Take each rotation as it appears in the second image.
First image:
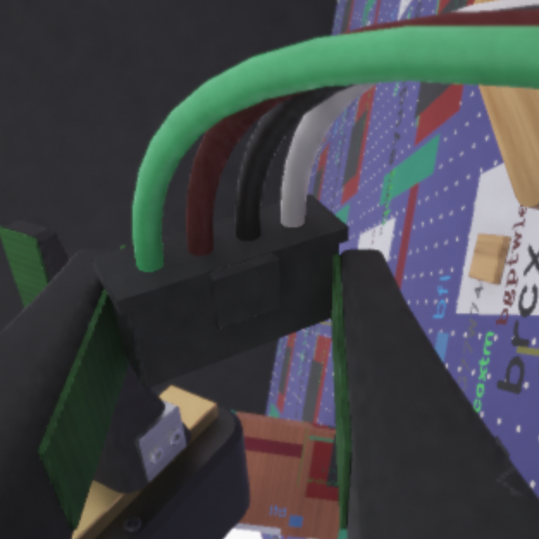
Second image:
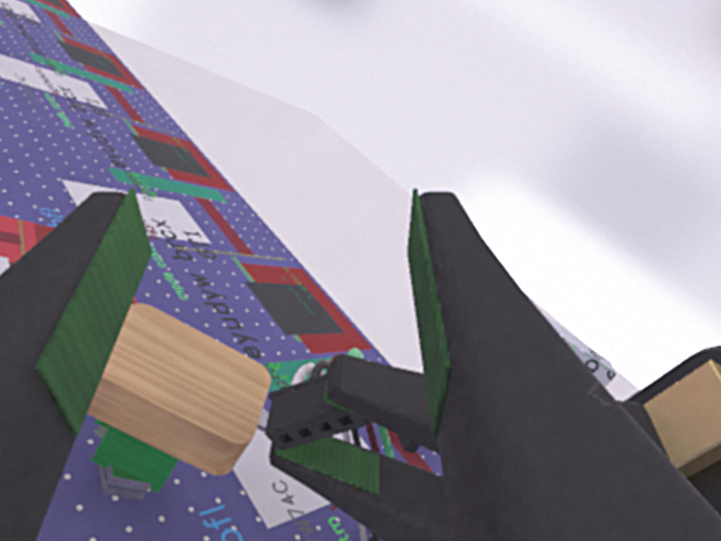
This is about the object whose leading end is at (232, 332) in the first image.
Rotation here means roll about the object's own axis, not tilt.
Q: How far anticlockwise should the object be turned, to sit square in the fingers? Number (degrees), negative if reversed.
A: 31
